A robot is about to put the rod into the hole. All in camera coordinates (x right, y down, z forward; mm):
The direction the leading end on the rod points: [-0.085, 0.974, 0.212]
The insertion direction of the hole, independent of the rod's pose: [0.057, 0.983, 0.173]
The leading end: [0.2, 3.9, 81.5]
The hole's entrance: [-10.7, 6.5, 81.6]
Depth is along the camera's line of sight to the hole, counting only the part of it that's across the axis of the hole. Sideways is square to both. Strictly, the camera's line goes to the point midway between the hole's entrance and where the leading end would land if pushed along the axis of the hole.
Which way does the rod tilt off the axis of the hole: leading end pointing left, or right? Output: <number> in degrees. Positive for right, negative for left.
-8
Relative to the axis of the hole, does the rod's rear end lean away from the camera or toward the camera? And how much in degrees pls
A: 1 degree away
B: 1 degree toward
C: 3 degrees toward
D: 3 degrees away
C
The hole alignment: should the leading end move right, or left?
Left
